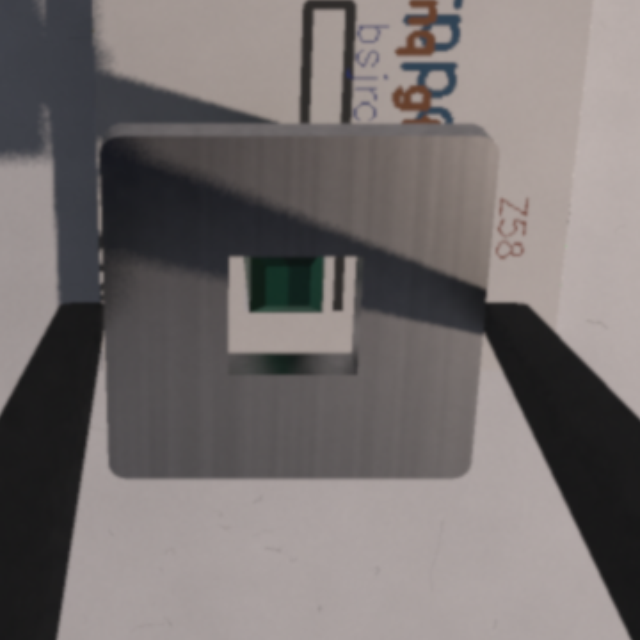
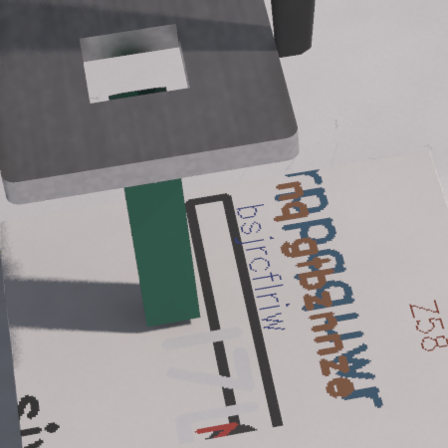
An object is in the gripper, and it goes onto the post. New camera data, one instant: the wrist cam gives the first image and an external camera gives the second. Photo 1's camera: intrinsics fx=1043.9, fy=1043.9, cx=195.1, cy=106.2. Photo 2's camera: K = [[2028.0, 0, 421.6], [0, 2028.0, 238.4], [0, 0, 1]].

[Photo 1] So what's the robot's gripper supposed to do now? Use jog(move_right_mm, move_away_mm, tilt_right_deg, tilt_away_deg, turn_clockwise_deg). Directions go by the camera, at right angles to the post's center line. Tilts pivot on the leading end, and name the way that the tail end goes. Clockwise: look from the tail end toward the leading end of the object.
jog(-0.1, 0.2, 0, 0, 0)
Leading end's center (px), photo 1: (290, 297)
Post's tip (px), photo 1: (288, 286)
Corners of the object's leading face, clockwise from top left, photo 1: (102, 122), (489, 122), (460, 454), (111, 454)
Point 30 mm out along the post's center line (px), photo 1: (313, 426)
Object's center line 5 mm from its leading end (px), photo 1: (294, 316)
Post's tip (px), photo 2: (139, 101)
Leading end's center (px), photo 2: (137, 86)
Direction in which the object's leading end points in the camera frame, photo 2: [0.01, 0.69, 0.73]
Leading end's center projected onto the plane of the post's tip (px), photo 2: (139, 101)
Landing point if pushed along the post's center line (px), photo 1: (288, 285)

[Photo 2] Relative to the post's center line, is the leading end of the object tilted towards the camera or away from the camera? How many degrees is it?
0°

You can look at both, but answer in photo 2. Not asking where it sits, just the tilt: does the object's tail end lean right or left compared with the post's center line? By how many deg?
0°

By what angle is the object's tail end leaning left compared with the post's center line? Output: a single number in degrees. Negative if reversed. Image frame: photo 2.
0
